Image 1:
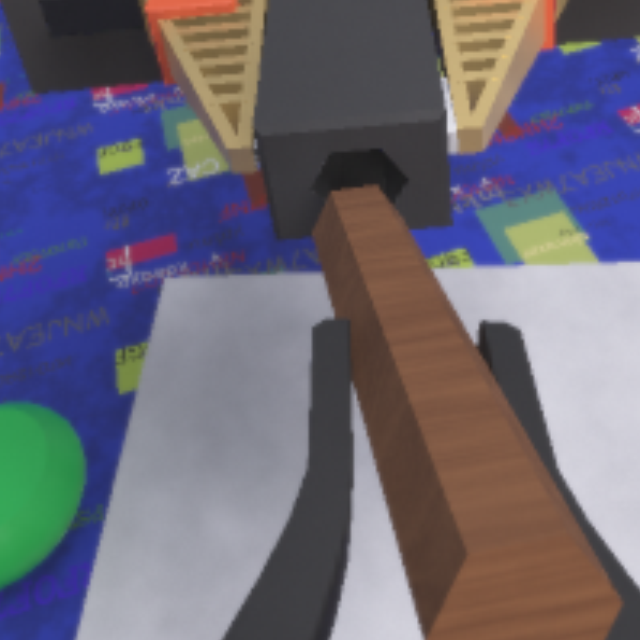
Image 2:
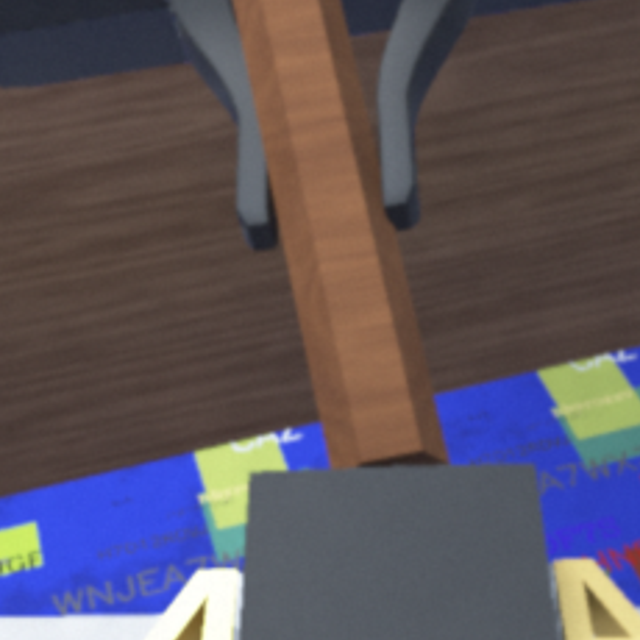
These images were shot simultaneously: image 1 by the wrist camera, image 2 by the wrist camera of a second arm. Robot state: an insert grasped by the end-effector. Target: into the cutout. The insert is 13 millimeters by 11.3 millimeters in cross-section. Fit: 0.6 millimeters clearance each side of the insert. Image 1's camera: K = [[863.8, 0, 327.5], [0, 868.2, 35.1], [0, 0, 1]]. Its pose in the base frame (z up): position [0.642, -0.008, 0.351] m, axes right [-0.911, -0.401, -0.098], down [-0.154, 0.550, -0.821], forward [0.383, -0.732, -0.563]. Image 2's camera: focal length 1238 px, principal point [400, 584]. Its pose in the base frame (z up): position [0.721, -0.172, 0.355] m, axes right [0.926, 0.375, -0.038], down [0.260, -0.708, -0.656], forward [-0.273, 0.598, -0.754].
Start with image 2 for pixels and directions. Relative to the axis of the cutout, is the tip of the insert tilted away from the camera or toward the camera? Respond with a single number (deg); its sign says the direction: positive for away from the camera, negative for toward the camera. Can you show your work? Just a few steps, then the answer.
Tip at [392, 475]
50 mm back along its center line: [308, 97]
If it were straight, that would be at [383, 203]
The difference has a component of 127.5 px toward the camera
At about 6.99 px/mm, that's 127.5 / 6.99 = 18.2 mm
Its rear end leans asin(18.2 / 50) = 21° that way, so its tip points away from the camera
Final answer: 21

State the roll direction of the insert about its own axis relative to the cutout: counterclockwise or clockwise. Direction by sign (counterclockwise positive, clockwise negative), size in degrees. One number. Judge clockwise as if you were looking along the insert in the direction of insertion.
-2

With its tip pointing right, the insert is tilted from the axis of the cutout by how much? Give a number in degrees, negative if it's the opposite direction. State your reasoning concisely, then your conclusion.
Tip at [392, 475]
50 mm back along its center line: [308, 97]
If it were straight, that would be at [383, 203]
The difference has a component of 68.8 px left
At about 7.84 px/mm, that's 68.8 / 7.84 = 8.8 mm
Its rear end leans asin(8.8 / 50) = 10° that way, so its tip points right
Final answer: 10

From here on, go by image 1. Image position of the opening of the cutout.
[359, 184]

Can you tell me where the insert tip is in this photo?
[358, 226]

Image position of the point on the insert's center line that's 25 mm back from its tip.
[392, 309]

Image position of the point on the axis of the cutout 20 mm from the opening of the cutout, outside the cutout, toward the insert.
[363, 288]

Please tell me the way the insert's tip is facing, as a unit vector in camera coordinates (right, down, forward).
[-0.12, -0.15, 0.98]

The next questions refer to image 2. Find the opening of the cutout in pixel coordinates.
[390, 536]

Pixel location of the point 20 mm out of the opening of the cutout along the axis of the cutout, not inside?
[386, 404]

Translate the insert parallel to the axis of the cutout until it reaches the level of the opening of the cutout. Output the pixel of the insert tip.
[394, 536]

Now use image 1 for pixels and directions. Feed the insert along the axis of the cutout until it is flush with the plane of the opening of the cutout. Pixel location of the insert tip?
[356, 184]
